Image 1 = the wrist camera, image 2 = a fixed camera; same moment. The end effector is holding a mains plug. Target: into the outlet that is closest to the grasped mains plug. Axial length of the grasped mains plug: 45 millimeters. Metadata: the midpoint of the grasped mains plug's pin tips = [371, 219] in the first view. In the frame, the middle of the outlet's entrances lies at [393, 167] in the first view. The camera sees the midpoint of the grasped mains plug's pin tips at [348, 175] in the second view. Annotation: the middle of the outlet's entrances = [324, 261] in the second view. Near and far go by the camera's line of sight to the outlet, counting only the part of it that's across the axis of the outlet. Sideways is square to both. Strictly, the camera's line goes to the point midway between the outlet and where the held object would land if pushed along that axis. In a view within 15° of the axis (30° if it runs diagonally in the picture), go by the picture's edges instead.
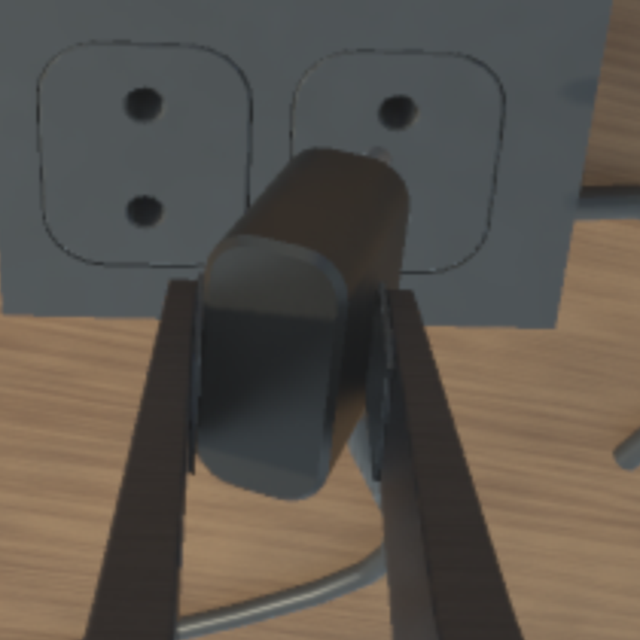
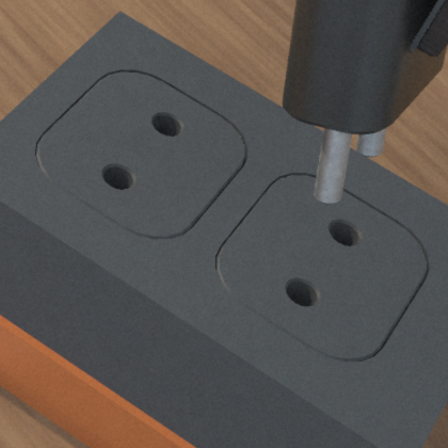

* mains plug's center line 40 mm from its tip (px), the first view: [279, 355]
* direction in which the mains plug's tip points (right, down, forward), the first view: [0.33, -0.38, 0.87]
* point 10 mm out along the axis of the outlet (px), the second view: [349, 224]
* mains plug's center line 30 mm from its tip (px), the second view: [377, 5]
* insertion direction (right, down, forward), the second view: [-0.18, 0.61, 0.77]
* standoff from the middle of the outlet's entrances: 17.5 mm
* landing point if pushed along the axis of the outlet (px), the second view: [305, 242]
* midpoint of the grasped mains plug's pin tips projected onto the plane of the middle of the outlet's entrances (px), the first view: [364, 156]
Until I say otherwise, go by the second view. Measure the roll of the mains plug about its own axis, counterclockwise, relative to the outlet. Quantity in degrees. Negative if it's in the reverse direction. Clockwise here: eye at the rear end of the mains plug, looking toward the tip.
-1
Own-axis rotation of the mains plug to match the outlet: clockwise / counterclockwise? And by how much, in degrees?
counterclockwise, 1°
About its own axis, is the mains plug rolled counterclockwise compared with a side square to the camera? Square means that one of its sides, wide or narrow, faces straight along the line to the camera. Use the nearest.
no
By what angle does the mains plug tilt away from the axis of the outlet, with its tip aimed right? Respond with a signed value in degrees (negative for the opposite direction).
20
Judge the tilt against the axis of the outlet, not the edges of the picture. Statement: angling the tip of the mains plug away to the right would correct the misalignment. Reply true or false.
false
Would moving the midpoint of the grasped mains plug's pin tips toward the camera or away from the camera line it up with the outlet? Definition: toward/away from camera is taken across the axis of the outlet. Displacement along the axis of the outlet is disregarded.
toward
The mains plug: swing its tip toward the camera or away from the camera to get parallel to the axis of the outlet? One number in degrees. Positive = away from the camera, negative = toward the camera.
8
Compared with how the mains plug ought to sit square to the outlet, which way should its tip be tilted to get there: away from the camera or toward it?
Away from the camera
